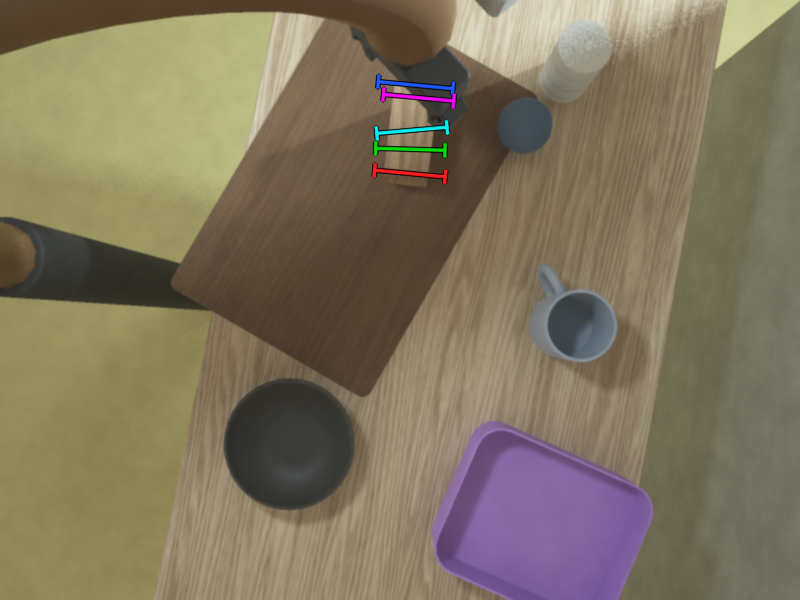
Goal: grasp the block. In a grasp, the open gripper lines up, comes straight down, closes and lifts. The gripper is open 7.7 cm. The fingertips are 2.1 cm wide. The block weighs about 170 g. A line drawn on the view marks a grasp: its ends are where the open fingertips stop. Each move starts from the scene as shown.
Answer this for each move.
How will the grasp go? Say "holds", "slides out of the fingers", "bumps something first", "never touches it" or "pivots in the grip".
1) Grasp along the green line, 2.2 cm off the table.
holds
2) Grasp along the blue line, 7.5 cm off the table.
never touches it
